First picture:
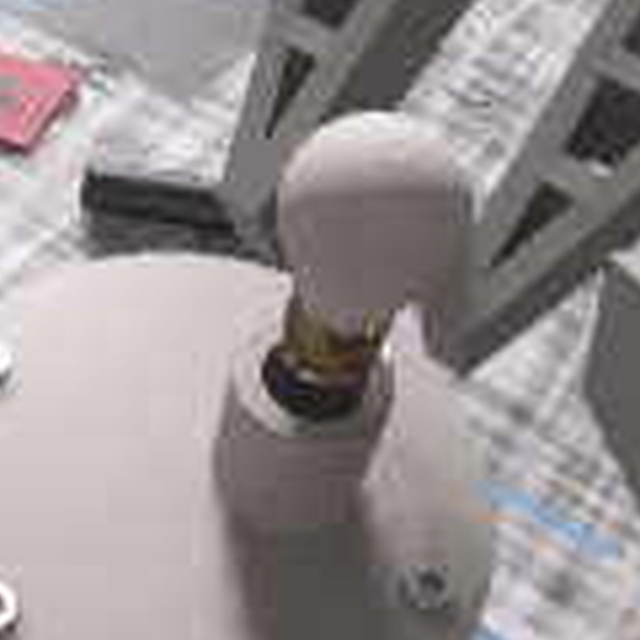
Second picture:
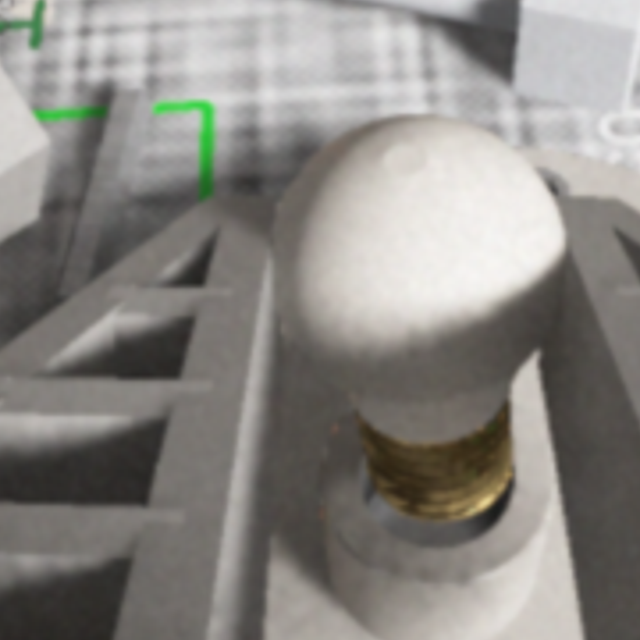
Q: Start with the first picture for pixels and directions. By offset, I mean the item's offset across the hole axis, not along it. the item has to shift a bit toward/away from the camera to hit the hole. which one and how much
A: toward, 1.0 mm
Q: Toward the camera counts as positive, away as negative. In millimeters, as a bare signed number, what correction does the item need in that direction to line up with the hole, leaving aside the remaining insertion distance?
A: 1.0
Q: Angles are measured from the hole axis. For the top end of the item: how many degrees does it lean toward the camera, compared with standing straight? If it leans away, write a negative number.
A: +8.9°
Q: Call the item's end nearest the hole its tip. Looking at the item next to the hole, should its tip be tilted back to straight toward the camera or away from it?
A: Its tip should be tilted back toward the camera.
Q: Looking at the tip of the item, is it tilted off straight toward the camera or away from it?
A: Away
